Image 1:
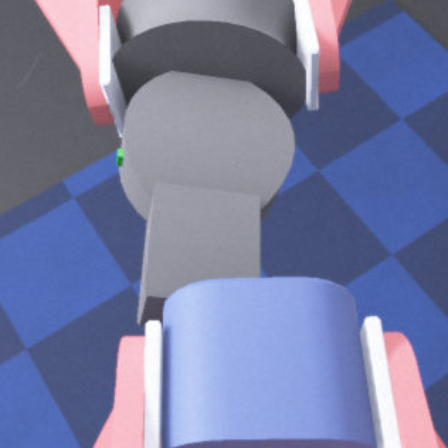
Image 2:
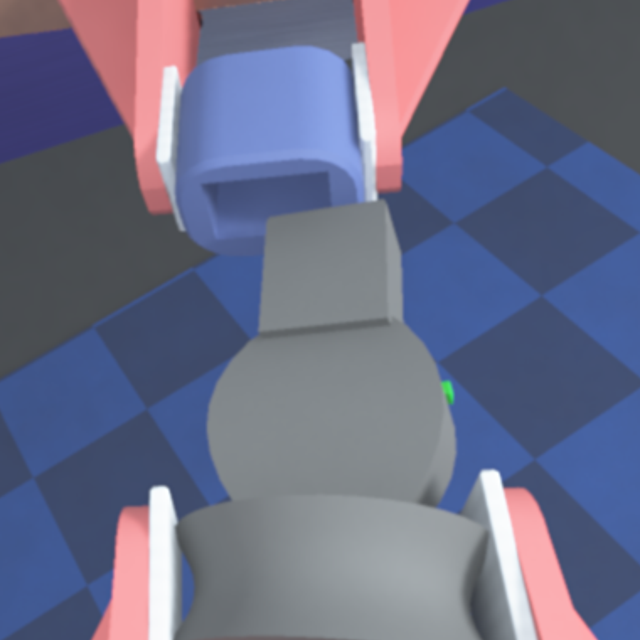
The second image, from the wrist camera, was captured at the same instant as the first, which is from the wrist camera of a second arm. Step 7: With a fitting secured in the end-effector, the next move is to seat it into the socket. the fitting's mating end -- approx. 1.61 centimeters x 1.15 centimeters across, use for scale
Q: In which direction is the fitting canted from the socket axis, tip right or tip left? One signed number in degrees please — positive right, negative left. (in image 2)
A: 4

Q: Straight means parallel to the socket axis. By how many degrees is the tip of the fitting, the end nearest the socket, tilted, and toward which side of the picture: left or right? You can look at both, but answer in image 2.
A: 4° to the right

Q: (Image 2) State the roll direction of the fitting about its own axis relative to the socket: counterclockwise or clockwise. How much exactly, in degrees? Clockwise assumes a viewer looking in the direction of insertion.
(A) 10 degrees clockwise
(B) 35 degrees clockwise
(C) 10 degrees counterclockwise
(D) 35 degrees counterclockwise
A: C

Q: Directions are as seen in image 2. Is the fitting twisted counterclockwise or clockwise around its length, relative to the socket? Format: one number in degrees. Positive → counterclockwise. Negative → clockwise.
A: 10

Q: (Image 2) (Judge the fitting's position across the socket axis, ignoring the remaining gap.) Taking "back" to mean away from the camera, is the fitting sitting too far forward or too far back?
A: too far back

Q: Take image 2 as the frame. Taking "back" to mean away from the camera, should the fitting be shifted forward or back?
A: forward

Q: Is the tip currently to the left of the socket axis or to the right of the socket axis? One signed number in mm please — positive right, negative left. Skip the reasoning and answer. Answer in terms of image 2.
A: 8.8

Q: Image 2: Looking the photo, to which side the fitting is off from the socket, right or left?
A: Right

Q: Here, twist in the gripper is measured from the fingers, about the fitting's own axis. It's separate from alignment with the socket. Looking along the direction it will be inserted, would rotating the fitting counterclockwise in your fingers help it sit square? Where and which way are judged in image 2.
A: No

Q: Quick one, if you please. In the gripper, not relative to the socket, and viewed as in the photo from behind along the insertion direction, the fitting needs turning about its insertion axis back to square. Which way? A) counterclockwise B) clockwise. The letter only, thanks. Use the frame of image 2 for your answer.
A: B
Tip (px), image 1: (195, 317)
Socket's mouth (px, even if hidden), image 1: (257, 306)
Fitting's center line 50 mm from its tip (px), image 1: (209, 61)
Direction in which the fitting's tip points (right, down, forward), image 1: [-0.07, 0.84, -0.54]
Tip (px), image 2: (334, 232)
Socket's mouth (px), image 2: (269, 207)
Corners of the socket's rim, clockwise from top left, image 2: (200, 183), (328, 171), (333, 229), (216, 239)
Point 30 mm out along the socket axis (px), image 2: (272, 406)
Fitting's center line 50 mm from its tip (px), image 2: (327, 600)
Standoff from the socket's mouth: 0.9 mm
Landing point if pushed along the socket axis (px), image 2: (334, 227)
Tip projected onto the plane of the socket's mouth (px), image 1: (195, 323)
